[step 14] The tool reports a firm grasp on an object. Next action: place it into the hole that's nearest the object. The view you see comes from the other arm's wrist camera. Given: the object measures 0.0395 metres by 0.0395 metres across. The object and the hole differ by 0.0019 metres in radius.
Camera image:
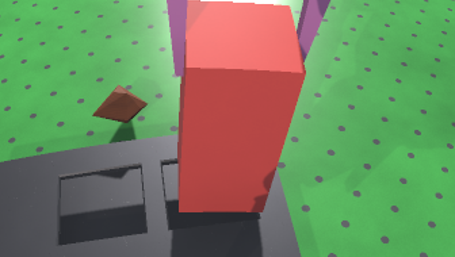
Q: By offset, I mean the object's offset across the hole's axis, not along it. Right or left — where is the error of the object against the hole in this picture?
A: Right

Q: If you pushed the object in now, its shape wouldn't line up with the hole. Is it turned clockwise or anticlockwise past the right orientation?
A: It's turned clockwise past it.

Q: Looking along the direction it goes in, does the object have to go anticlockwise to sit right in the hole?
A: Yes

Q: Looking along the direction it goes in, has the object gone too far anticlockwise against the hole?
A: No

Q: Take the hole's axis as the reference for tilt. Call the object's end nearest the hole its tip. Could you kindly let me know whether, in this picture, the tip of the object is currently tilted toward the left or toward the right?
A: The tip is tilted toward the left.

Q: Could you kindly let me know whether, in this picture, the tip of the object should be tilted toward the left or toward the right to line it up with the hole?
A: The tip should be tilted toward the right.

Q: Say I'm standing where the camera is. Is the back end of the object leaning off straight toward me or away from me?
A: Toward

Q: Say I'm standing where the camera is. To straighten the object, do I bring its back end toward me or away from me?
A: Away

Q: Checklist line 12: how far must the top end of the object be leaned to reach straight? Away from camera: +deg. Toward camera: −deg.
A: 3°
